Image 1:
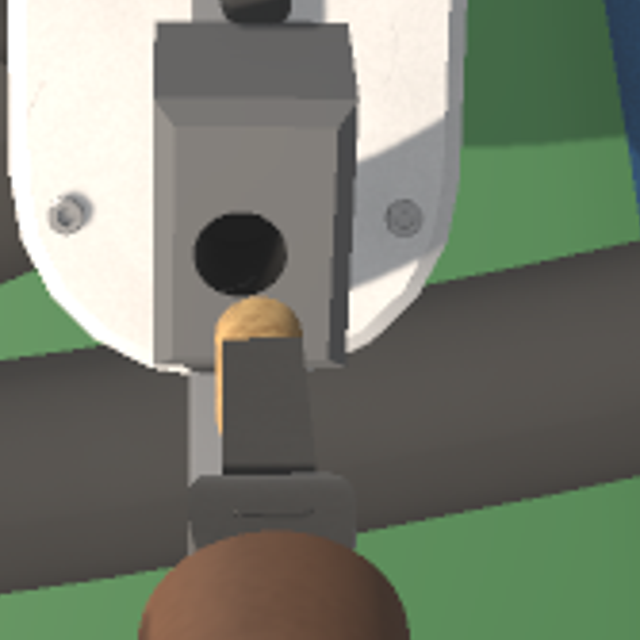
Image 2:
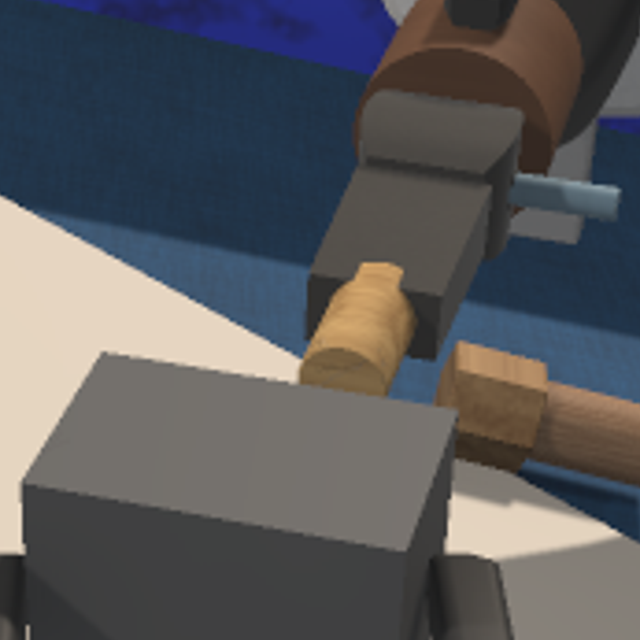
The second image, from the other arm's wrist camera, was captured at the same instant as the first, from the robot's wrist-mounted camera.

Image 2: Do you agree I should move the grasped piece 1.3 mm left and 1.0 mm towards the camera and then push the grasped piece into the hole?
Yes. It's already straight, so go ahead.
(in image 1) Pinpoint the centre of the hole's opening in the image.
(240, 254)
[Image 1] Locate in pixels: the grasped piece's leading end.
(258, 333)
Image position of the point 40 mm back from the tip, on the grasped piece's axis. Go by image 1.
(271, 597)
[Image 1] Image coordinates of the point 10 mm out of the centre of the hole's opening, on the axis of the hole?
(242, 306)
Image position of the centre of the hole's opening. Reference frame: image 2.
(290, 457)
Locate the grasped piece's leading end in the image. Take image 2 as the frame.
(341, 386)
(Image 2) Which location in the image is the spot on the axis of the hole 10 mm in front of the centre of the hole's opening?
(321, 390)
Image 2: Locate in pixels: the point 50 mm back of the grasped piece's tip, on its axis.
(460, 123)
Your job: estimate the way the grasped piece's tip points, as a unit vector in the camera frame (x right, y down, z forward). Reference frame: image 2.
[-0.29, 0.58, -0.76]
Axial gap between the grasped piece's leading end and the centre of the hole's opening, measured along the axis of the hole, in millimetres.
13.2 mm
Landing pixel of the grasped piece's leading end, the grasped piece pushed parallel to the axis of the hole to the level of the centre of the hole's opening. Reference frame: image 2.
(301, 474)
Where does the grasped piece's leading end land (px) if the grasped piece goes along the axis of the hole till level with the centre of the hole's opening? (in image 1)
(255, 263)
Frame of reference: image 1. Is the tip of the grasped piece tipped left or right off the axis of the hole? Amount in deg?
0 degrees
